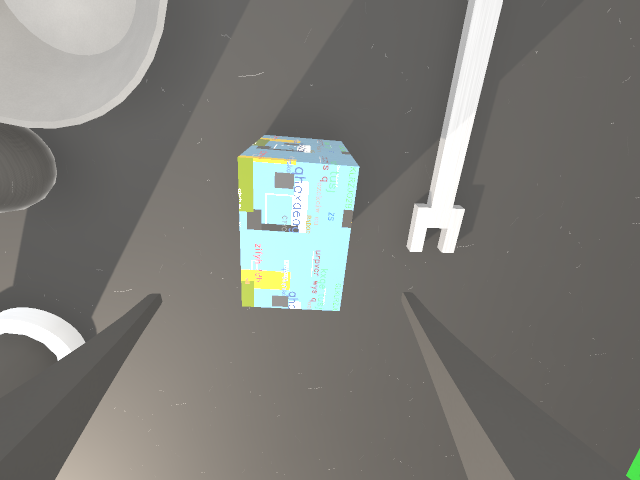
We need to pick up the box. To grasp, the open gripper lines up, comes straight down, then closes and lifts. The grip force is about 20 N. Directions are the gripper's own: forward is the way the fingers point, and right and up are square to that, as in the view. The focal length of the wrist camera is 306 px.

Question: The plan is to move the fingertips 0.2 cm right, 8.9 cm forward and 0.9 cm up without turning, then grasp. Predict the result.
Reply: It's held firmly, and lifts cleanly.

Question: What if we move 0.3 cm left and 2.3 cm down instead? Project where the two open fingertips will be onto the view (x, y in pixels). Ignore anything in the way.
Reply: (164, 344) and (386, 342)

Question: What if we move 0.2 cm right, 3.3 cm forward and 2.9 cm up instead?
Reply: (185, 193) and (393, 194)

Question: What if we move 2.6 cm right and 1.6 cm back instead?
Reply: (221, 327) and (493, 324)

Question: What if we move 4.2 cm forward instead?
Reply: (199, 246) and (378, 246)
